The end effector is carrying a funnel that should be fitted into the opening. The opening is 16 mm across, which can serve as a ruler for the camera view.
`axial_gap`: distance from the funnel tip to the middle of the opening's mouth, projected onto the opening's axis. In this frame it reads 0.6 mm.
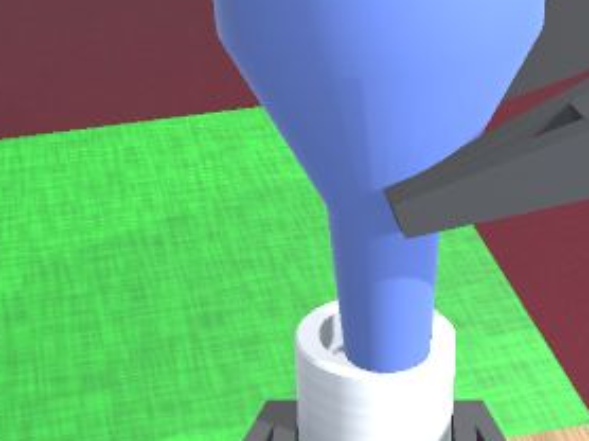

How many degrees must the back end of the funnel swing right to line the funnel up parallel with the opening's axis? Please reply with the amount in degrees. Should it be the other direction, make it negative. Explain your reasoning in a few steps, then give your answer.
Tip at x=387, y=349
30 mm back along its center line: x=382, y=140
If it were straight, that would be at x=390, y=139
The difference has a component of 8.2 px left
At about 8.23 px/mm, that's 8.2 / 8.23 = 1.0 mm
Its back end leans asin(1.0 / 30) = 2° that way, so its tip points right
So: 2
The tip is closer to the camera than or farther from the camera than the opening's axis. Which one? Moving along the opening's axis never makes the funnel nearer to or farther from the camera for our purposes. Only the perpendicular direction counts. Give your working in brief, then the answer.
Tip at x=387, y=349, opening at x=375, y=333
Gap along the axis ≈ 0.6 mm
Pushed straight in, it lands at x=387, y=353
Its miss has a component of 19.7 px closer to the camera
Scale that way ≈ 3.8 px/mm
Offset = 19.7 / 3.8 = 5.2 mm
So: Closer
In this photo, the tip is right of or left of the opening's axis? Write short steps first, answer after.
Tip at x=387, y=349, opening at x=375, y=333
Gap along the axis ≈ 0.6 mm
Pushed straight in, it lands at x=387, y=353
Its miss has a component of 12.1 px right
Scale that way ≈ 7.25 px/mm
Offset = 12.1 / 7.25 = 1.7 mm
So: Right
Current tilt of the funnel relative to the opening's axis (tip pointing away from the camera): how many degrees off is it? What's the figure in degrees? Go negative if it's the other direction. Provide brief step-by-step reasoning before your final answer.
Tip at x=387, y=349
30 mm back along its center line: x=382, y=140
If it were straight, that would be at x=390, y=139
The difference has a component of 1.2 px closer to the camera
At about 3.17 px/mm, that's 1.2 / 3.17 = 0.4 mm
Its back end leans asin(0.4 / 30) = 1° that way, so its tip points farther from the camera
So: 1
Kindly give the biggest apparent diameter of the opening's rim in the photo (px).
114
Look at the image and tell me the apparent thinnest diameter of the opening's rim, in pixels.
59
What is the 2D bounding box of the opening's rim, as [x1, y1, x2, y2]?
[318, 304, 432, 363]
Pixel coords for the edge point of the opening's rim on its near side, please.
x=374, y=363
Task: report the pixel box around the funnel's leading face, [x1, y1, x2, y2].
[344, 326, 430, 373]
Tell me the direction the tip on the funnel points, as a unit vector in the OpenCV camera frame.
[0.03, 0.81, 0.58]
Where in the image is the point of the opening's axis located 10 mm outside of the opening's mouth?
x=376, y=269
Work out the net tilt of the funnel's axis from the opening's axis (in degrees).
2
